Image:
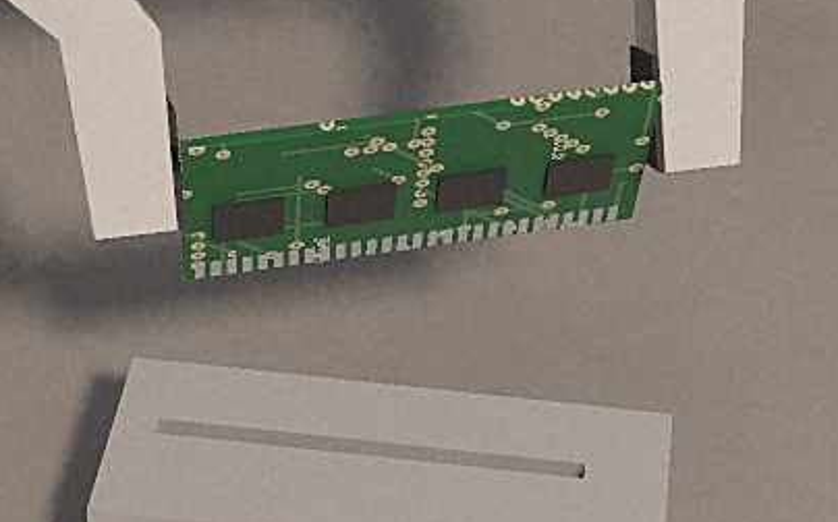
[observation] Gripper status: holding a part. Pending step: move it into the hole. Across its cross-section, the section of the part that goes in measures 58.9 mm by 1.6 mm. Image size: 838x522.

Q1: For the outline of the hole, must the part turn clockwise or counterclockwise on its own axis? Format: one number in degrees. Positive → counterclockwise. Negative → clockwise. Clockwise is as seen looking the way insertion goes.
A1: -19
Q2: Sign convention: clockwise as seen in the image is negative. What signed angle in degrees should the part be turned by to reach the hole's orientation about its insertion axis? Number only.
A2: -19
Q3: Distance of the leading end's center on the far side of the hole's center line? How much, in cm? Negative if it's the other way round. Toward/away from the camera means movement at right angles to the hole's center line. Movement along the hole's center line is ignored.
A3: -0.11
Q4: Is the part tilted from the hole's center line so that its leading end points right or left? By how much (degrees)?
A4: Left, 2°
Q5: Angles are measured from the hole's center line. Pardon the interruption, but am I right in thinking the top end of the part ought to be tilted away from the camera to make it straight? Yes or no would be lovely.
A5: Yes
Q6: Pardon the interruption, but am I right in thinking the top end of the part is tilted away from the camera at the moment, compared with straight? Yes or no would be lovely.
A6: No
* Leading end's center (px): x=411, y=244
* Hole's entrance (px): x=370, y=448
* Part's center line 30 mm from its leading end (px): x=425, y=115
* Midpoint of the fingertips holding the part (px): x=419, y=191
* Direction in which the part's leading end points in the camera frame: [-0.11, 0.59, 0.80]
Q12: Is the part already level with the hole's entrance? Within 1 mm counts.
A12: No
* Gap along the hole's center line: 3.96 cm
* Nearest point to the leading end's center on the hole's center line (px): x=375, y=237
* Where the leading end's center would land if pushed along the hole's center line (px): x=402, y=455
